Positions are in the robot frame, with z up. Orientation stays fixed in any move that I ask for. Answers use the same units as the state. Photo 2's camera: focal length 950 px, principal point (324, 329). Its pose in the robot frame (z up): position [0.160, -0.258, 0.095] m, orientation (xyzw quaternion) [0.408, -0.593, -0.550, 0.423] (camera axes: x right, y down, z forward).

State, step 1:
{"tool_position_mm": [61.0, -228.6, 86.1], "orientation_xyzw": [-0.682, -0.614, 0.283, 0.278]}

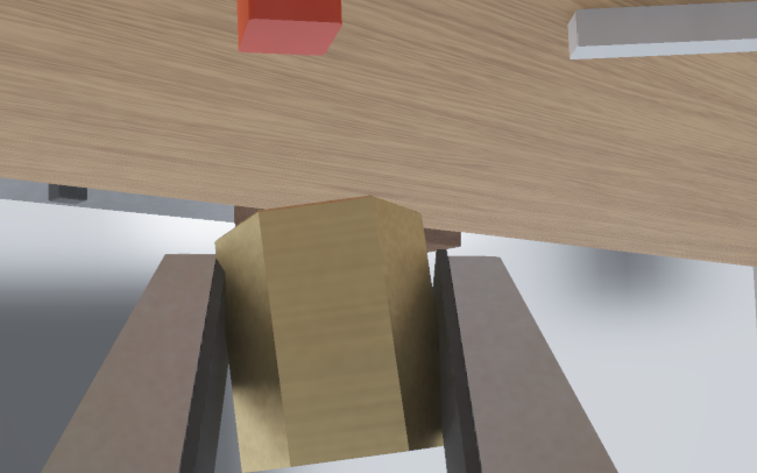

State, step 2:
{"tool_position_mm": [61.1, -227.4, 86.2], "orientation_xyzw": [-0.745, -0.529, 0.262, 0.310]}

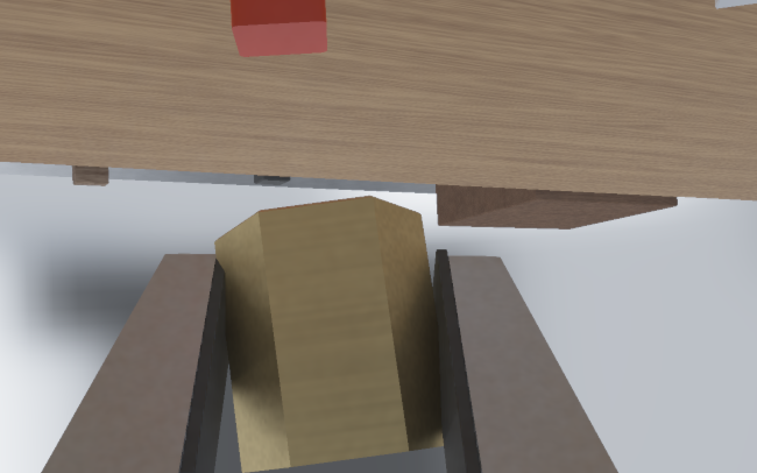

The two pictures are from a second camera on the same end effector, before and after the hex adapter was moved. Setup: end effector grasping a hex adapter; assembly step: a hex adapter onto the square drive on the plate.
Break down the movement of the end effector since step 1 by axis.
[0.1, 1.2, 0.1]
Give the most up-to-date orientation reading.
[-0.745, -0.529, 0.262, 0.310]
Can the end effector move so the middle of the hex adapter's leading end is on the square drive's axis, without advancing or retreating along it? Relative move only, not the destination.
[2.3, 2.1, 0.0]
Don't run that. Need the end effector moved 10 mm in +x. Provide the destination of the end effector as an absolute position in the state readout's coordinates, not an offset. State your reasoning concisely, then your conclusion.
Now at [61.1, -227.4, 86.2]
Move by [10.0, 0.0, 0.0]
x: 61.1 + 10.0 = 71.1
y: -227.4 + 0.0 = -227.4
z: 86.2 + 0.0 = 86.2
Final answer: [71.1, -227.4, 86.2]
